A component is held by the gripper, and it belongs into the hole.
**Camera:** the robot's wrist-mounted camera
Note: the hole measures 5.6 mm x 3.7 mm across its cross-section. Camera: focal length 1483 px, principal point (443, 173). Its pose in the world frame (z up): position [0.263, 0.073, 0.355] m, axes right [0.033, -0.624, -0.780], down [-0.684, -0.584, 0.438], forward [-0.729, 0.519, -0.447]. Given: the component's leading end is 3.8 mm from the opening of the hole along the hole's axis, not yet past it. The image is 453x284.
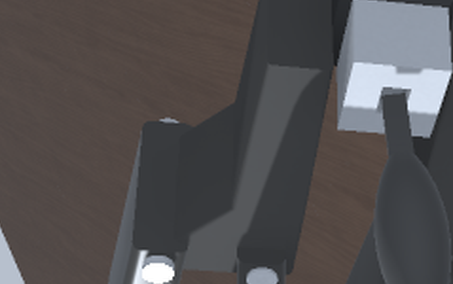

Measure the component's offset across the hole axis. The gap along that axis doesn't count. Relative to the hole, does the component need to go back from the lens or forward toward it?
Back from the lens, 4 mm.
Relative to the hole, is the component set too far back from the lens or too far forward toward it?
Too far forward toward the lens, 4 mm.
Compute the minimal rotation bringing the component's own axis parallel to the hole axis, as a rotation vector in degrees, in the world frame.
[-5, 0, -2]
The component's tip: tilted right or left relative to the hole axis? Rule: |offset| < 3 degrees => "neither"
Left
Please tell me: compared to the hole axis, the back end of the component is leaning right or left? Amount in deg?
5 degrees right
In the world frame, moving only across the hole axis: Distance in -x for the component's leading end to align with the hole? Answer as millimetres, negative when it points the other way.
4
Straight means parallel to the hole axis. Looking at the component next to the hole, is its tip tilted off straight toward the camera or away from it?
Its tip is tilted off away from the camera.
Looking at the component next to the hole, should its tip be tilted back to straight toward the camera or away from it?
Its tip should be tilted back toward the camera.
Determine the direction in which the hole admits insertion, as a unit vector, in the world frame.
[0.15, 0.80, -0.58]
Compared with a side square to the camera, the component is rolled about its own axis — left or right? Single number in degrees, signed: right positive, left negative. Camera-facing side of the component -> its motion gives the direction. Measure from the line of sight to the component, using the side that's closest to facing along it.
2
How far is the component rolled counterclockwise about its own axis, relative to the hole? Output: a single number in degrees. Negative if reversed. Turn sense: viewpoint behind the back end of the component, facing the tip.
13
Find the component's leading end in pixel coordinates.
(394, 105)
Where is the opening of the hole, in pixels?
(393, 101)
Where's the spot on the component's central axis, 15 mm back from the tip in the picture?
(407, 203)
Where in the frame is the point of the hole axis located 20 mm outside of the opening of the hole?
(397, 232)
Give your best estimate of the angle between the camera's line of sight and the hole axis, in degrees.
53
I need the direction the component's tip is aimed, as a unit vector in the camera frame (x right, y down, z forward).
[-0.13, -0.80, 0.58]
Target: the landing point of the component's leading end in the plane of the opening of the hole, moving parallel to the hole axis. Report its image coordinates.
(393, 81)
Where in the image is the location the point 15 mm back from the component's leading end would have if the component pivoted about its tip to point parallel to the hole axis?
(397, 205)
